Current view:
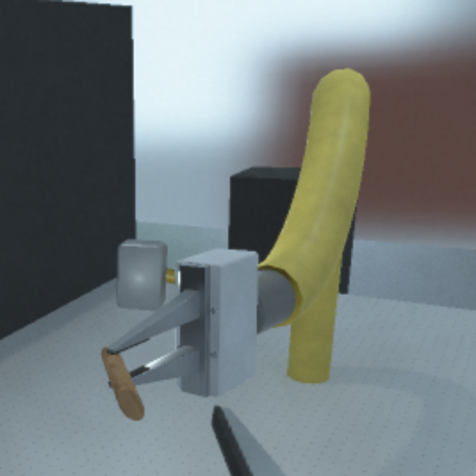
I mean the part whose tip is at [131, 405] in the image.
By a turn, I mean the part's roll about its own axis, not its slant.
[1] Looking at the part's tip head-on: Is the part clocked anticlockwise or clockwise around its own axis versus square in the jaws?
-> Anticlockwise
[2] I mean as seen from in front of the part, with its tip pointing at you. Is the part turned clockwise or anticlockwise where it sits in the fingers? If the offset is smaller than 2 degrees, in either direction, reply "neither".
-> Anticlockwise
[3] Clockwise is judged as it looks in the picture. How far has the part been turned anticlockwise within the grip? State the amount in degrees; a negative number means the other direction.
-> 29
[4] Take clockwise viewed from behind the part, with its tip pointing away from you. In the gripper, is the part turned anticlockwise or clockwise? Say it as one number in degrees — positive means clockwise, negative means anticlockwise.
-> 29
